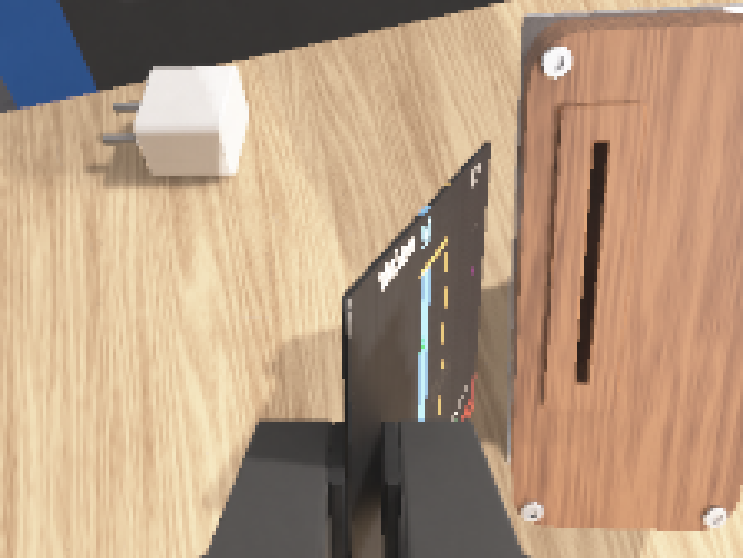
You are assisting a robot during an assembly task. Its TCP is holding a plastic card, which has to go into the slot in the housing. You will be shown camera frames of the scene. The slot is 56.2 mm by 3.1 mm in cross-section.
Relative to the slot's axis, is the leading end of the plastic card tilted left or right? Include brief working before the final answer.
Leading end at (479, 284)
50 mm back along its center line: (419, 390)
If it were straight, that would be at (471, 390)
The difference has a component of 51.0 px left
At about 6.65 px/mm, that's 51.0 / 6.65 = 7.7 mm
Its tail end leans asin(7.7 / 50) = 9° that way, so its leading end points right
So: right
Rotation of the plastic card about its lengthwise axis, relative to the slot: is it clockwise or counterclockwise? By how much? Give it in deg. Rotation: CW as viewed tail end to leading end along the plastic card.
3 deg clockwise
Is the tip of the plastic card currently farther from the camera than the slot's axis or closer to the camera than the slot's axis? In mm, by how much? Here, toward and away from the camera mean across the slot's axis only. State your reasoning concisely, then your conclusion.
Leading end at (479, 284), slot at (590, 271)
Gap along the axis ≈ 33.0 mm
Pushed straight in, it lands at (482, 239)
Its miss has a component of 48.8 px closer to the camera
Scale that way ≈ 4.29 px/mm
Offset = 48.8 / 4.29 = 11.4 mm
So: 11.4 mm closer
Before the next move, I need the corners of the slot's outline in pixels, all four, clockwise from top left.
(593, 142), (608, 142), (587, 384), (574, 383)
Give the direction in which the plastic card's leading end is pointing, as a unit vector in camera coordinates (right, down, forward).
[0.29, -0.50, 0.81]
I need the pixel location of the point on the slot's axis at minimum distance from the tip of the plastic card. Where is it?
(604, 322)
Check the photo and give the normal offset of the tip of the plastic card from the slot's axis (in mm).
25.8
